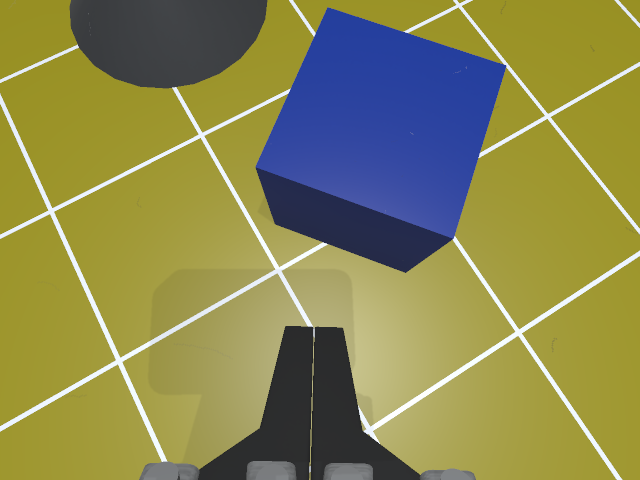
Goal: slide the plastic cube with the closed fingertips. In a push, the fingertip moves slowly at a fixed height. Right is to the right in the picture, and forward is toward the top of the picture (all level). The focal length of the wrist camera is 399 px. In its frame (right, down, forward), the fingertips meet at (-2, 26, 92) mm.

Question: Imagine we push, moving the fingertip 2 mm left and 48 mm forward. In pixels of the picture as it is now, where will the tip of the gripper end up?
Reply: (306, 161)

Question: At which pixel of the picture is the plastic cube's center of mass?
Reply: (371, 157)

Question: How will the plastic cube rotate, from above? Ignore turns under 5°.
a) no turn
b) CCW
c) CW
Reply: c
